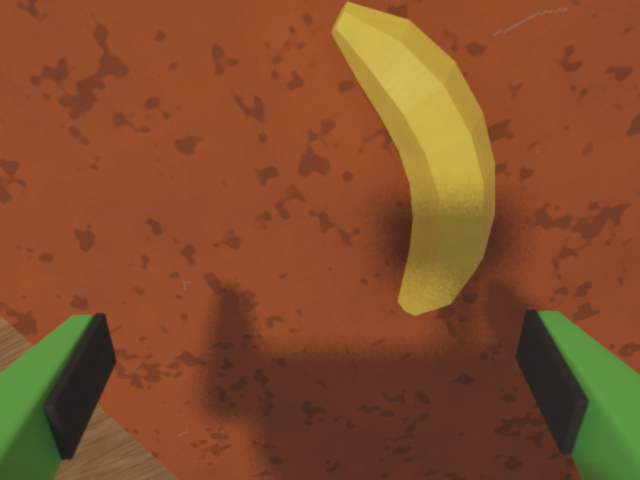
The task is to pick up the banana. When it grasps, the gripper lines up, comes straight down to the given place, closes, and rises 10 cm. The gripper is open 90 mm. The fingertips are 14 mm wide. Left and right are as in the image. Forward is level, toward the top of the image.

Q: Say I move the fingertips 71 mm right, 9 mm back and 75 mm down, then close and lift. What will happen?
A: It's held firmly, and lifts cleanly.

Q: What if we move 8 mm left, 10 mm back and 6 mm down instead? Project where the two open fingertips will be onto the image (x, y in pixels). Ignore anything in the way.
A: (94, 352) and (470, 348)

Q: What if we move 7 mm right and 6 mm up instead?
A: (136, 355) and (562, 351)

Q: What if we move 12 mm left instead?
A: (57, 337) and (465, 333)

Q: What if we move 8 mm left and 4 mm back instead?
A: (78, 351) and (480, 347)

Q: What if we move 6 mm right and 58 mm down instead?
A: (191, 216) and (476, 214)
